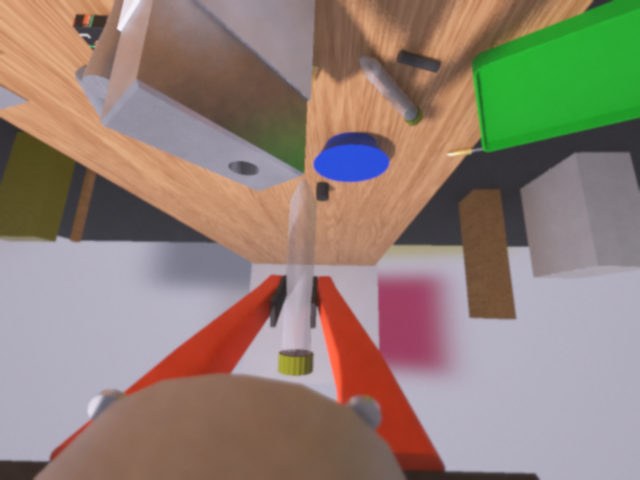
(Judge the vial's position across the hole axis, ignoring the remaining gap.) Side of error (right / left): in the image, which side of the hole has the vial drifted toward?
Right
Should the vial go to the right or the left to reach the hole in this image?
The left
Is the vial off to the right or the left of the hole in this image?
The right
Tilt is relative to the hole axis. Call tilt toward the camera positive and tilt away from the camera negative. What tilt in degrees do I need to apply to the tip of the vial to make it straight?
-5°
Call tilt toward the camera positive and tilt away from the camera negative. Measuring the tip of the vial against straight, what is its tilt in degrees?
+5°
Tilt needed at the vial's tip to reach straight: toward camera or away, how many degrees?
Away, 5°
